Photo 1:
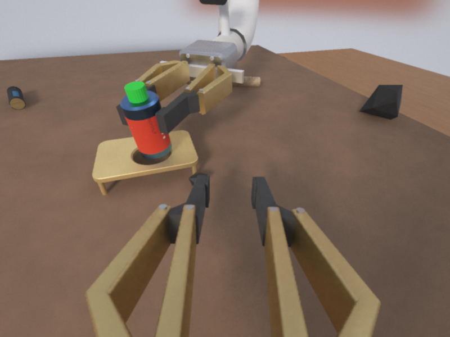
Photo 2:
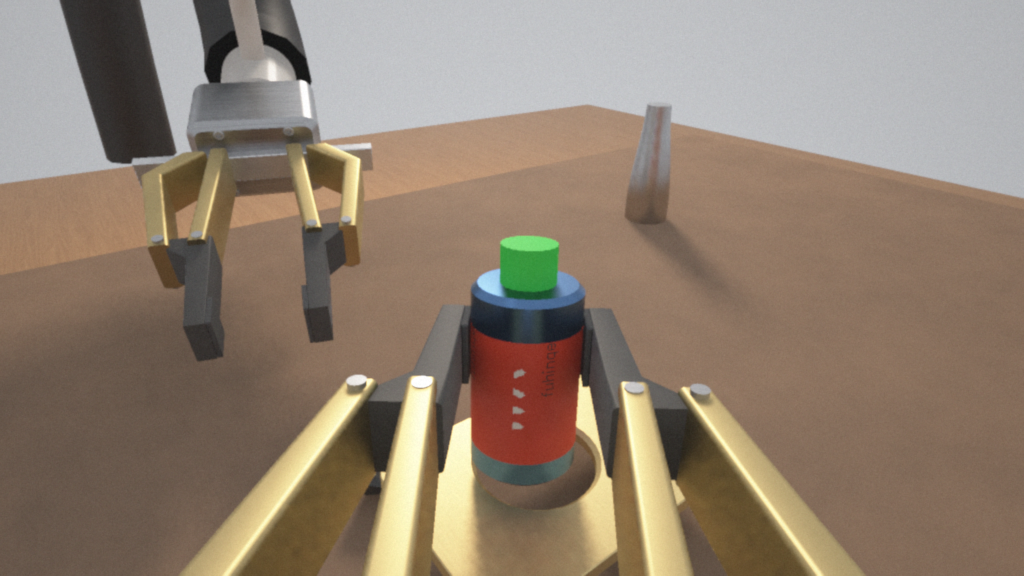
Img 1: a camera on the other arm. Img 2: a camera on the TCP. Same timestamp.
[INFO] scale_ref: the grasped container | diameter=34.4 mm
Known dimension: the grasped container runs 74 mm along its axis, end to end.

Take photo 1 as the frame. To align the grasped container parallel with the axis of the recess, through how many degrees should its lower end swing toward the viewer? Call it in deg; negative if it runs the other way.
6

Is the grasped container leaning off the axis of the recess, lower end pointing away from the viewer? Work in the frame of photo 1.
Yes

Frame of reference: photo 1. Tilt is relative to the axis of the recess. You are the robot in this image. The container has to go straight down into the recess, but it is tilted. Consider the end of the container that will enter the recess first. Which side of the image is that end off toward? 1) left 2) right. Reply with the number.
2
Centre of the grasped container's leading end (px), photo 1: (156,149)
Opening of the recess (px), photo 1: (151,152)
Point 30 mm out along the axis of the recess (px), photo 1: (146,128)
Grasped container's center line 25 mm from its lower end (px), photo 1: (150,131)
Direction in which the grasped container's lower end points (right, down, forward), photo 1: [0.05, 0.70, 0.71]
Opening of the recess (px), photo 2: (536,457)
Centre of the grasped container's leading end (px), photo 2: (522,456)
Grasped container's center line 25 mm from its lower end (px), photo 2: (524,390)
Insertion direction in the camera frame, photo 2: [-0.01, 0.89, 0.46]
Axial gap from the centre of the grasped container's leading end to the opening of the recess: 3.4 mm
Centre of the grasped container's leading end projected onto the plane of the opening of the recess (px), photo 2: (522,463)
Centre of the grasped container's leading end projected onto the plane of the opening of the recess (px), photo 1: (157,152)

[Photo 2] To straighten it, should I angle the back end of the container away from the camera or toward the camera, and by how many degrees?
Toward the camera, 8 degrees
